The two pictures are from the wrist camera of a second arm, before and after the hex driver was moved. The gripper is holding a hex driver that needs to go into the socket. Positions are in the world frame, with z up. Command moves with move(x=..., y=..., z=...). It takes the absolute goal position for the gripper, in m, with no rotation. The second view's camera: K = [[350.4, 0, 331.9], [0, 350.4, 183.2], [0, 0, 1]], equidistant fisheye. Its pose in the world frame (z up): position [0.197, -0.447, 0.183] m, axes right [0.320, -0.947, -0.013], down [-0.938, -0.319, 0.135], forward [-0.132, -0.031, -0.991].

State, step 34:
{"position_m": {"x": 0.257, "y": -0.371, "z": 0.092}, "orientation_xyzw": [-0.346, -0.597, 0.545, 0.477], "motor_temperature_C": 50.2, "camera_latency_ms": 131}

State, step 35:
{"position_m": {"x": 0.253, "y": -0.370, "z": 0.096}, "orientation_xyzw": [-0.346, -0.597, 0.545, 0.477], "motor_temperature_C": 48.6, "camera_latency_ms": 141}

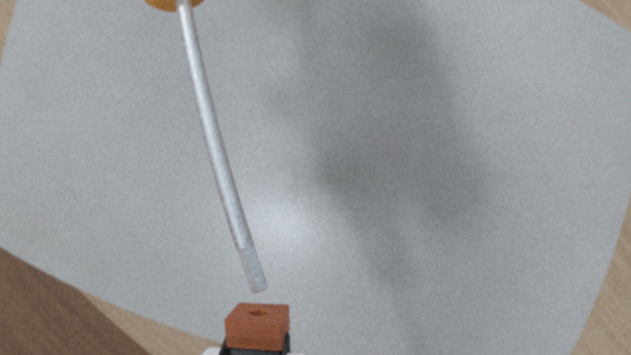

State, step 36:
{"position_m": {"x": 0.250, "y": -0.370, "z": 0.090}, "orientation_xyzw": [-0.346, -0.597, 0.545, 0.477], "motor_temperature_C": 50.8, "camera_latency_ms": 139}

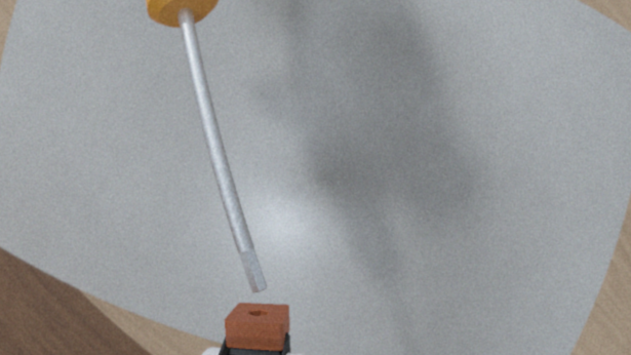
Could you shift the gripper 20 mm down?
move(x=0.250, y=-0.370, z=0.070)
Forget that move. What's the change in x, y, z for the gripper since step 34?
{"x": -0.007, "y": 0.001, "z": -0.002}
